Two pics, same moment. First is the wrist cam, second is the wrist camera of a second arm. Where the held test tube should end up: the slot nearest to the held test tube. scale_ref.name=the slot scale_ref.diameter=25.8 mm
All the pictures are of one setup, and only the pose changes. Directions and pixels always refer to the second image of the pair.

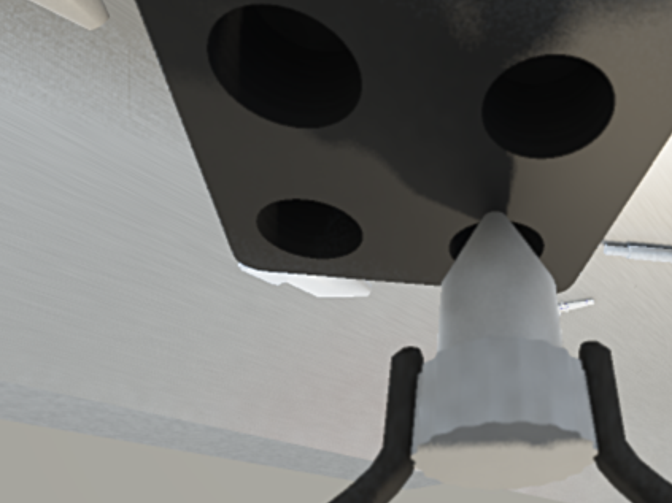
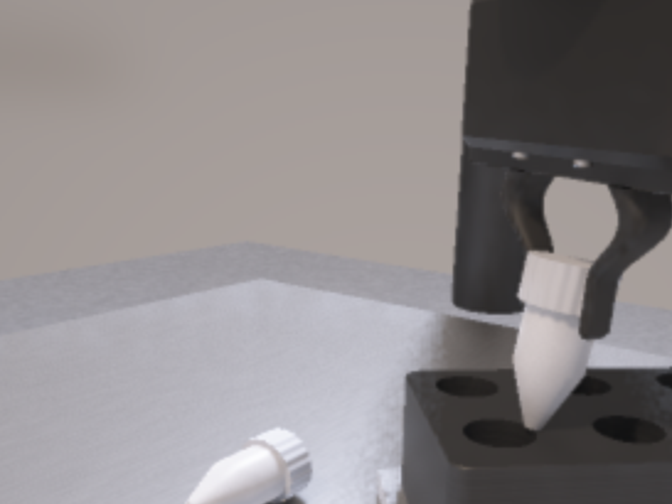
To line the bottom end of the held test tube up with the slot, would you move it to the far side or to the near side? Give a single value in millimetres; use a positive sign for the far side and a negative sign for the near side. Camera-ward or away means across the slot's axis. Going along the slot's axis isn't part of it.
-7
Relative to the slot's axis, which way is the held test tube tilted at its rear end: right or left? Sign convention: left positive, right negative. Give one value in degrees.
-7
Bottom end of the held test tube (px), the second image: (532, 426)

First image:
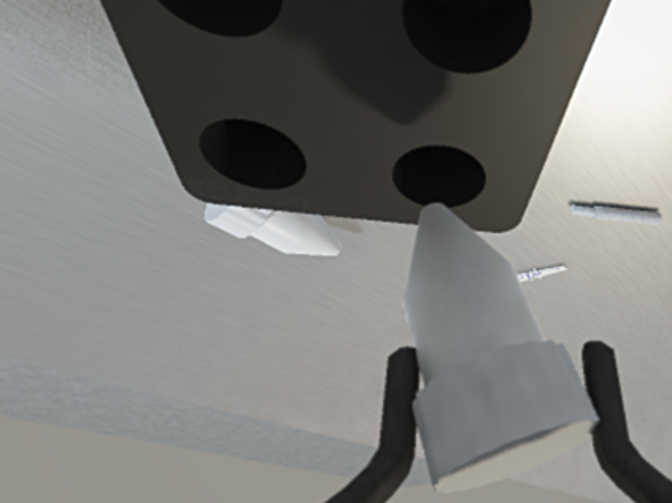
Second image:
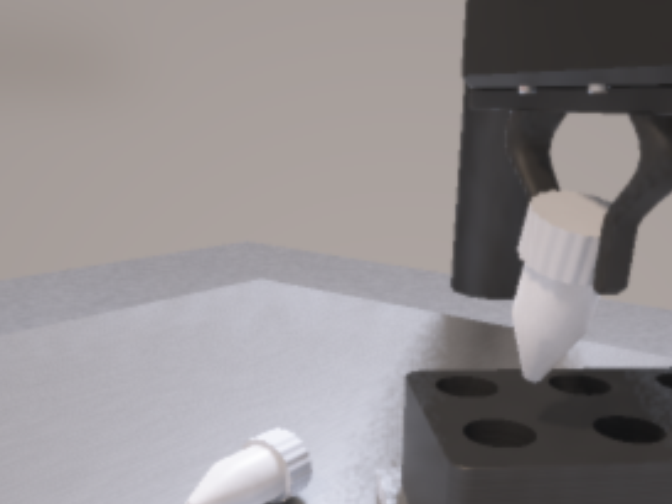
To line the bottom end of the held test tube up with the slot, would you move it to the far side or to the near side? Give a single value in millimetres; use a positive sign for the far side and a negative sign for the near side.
-5
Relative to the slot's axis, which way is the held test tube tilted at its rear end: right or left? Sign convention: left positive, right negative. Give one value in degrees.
-8
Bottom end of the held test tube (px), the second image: (532, 376)

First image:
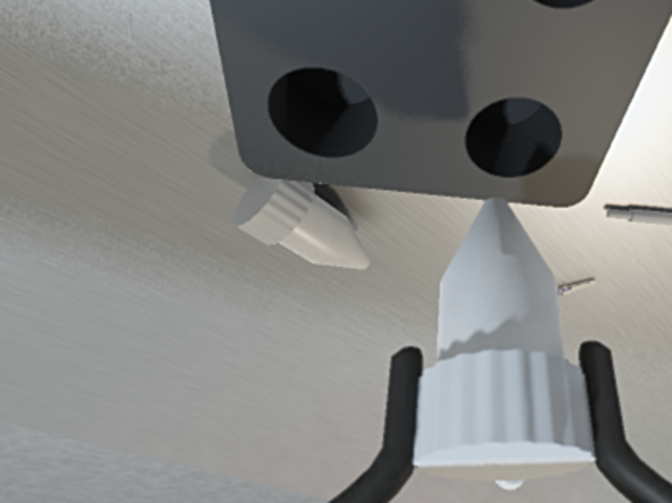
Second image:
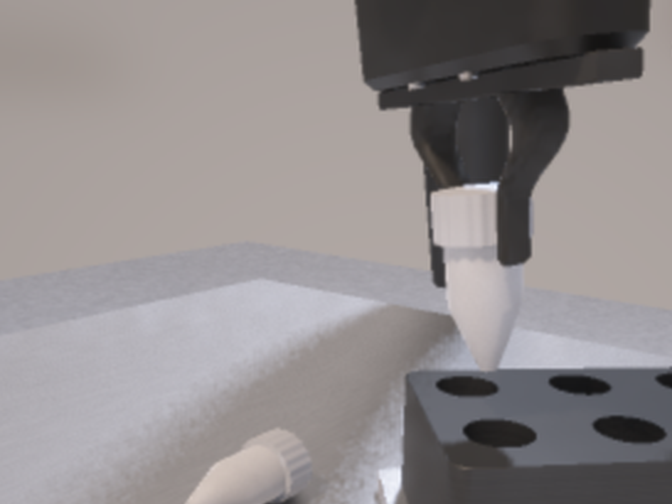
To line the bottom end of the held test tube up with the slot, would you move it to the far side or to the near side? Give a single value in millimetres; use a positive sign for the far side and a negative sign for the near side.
-4
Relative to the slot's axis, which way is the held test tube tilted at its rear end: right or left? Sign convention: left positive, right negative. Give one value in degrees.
8
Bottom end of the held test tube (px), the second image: (488, 368)

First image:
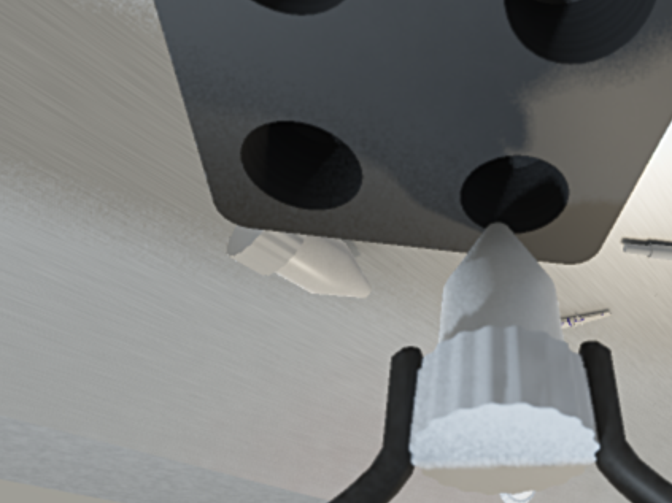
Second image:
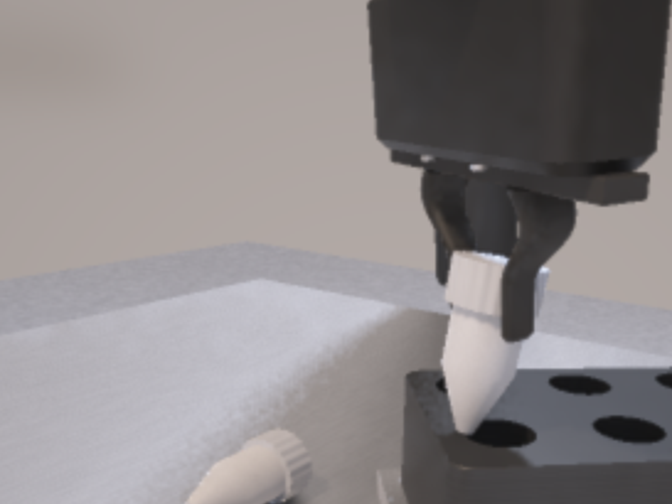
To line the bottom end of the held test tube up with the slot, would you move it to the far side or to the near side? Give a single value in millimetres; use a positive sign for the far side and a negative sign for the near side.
2
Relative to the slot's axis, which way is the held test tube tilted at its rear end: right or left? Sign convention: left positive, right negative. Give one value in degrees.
-7
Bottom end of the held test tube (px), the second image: (464, 430)

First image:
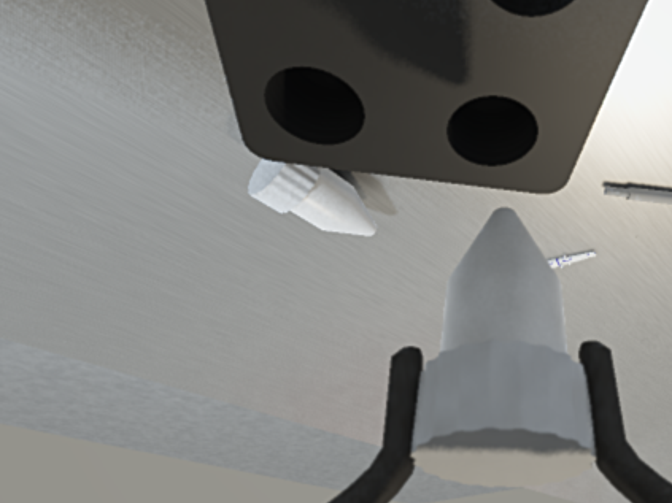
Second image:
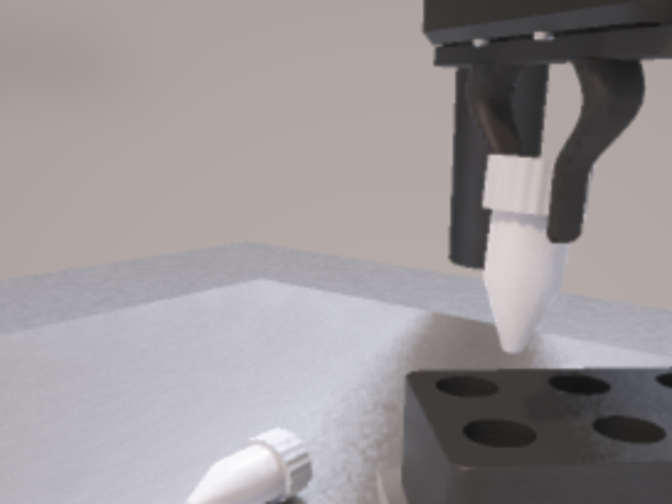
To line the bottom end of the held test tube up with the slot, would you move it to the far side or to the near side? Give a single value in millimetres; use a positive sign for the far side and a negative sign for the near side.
2
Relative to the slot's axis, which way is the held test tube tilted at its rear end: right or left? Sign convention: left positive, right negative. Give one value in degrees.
-2
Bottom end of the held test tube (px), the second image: (512, 350)

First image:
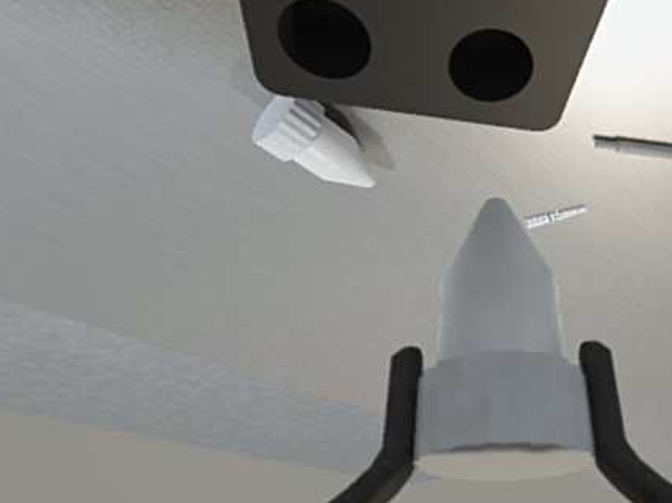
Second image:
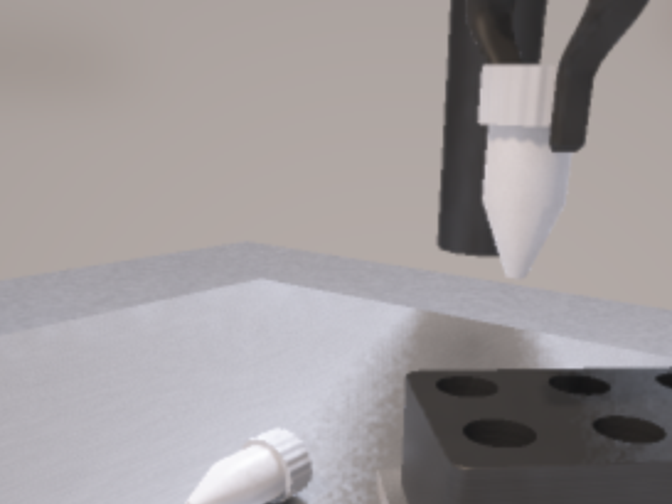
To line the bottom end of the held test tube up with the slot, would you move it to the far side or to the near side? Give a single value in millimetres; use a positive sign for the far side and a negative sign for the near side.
0
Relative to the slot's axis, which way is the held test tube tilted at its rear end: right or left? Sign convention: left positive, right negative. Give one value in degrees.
0
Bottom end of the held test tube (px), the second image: (515, 276)
